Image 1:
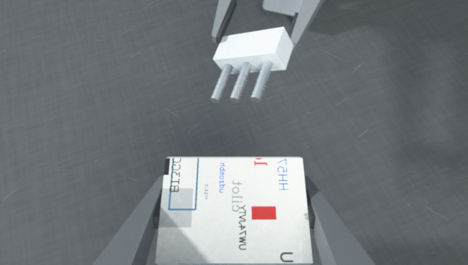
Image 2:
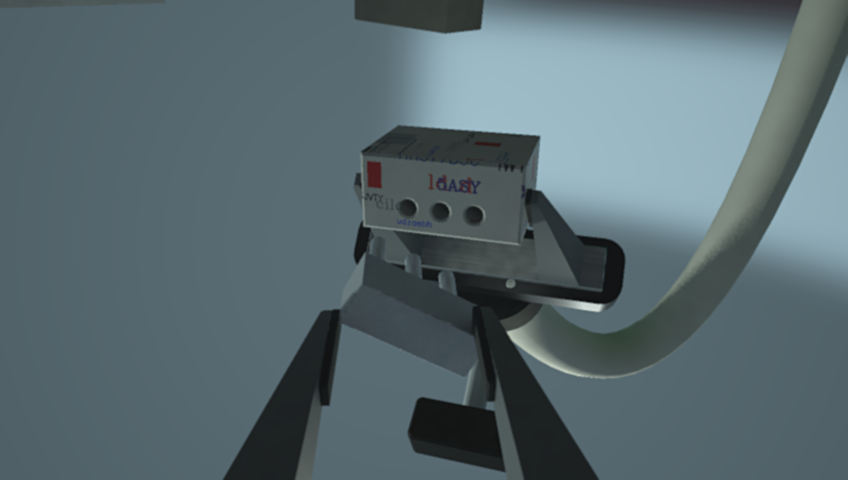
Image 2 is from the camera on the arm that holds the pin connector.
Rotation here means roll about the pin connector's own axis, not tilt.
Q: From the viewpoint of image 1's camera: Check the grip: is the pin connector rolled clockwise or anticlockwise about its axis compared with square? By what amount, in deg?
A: 30° anticlockwise
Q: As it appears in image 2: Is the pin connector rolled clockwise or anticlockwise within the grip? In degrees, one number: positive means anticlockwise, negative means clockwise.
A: -30
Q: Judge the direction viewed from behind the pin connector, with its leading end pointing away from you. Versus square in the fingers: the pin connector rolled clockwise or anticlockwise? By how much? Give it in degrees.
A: 30° clockwise
